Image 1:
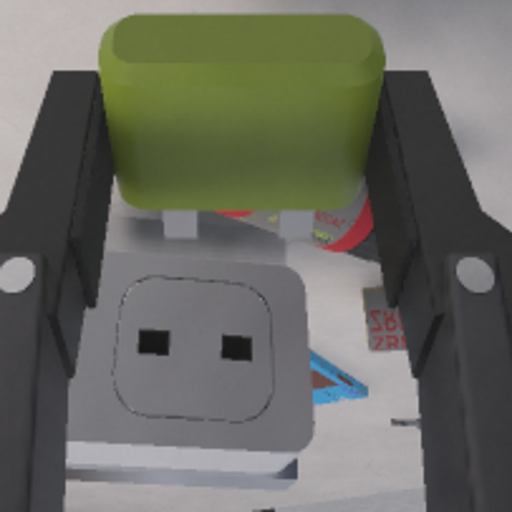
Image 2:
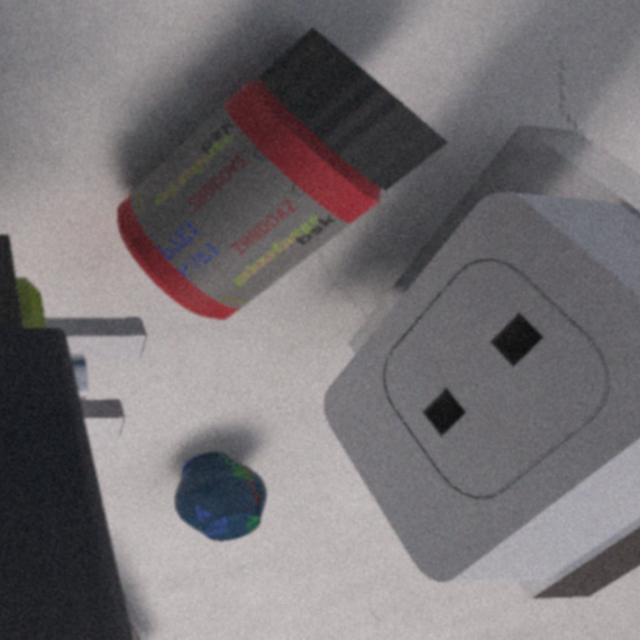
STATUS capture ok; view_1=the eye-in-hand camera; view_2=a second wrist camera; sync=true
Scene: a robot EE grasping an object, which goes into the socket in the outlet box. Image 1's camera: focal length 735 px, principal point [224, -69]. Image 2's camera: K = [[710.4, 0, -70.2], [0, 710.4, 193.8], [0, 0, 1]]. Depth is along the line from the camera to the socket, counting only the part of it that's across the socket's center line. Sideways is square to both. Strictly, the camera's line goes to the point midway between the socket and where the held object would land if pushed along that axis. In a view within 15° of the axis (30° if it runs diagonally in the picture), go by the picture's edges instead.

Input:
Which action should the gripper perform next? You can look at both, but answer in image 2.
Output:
Tilt the object's tail end 12° closer to the camera, pivoting on its leading end. Shift the object 2.4 mm up in the image and 1.3 mm closer to the camera. Then push it straight in.
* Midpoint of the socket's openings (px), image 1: [195, 345]
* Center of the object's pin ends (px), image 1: [237, 230]
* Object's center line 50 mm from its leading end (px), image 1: [241, 55]
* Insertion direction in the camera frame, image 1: [-0.18, 0.71, 0.68]
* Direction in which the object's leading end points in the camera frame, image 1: [0.00, 0.79, 0.61]
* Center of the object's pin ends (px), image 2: [131, 381]
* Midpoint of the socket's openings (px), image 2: [478, 377]
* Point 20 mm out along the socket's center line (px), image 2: [387, 374]
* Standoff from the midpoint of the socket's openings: 70.9 mm
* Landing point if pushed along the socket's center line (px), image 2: [474, 390]
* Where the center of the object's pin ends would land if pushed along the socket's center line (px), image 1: [186, 348]
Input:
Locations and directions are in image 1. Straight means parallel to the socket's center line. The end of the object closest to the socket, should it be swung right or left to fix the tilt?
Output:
It should be swung left.
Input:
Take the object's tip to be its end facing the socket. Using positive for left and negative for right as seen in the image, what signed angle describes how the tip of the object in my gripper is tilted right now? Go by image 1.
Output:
-12°
